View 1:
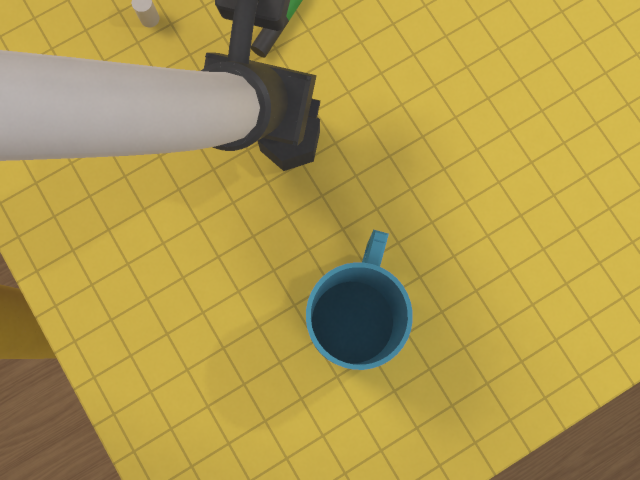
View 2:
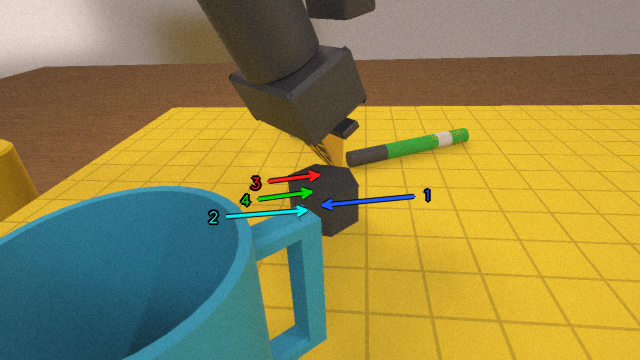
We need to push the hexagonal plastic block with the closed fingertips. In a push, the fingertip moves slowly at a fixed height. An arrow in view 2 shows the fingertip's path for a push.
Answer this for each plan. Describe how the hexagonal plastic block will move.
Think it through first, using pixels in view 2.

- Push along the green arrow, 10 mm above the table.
Center of mass: (322, 198)
Path: (259, 199) to (310, 192)
Looking along the push, its line passes 23 mm left of the center of mass.
Pushing on the left turns it clockwise.
Answer: It slides, and turns clockwise by about 20° (seen from above).
